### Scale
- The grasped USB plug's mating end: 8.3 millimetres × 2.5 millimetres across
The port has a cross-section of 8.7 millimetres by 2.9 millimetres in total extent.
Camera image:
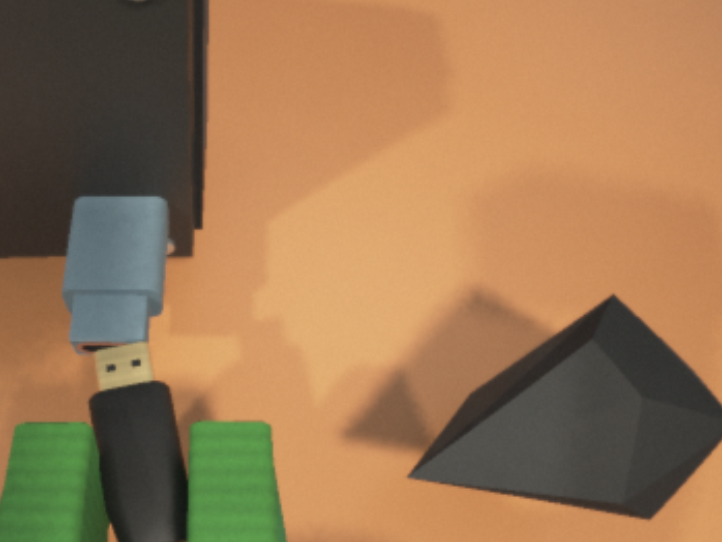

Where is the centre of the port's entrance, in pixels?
x=108, y=348
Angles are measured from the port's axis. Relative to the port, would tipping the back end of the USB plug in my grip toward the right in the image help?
No
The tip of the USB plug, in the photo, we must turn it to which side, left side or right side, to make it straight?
right
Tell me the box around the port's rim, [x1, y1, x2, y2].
[81, 344, 135, 352]
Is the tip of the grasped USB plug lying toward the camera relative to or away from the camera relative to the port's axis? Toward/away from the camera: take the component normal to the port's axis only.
Toward
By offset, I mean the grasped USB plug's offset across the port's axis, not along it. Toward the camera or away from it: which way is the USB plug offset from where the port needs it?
Toward
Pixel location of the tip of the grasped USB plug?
x=121, y=348
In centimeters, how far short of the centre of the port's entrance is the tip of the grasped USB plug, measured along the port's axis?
0.31 cm
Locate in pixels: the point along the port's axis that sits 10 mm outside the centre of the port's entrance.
x=103, y=408
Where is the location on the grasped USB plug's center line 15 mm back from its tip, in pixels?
x=137, y=444
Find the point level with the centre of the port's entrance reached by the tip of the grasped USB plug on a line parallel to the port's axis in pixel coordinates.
x=122, y=329
